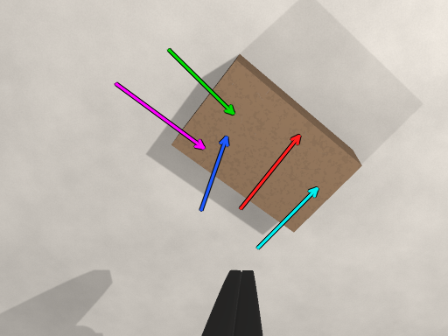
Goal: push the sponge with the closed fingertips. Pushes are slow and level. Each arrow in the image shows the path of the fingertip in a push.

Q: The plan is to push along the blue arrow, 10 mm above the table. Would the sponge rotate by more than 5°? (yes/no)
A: yes
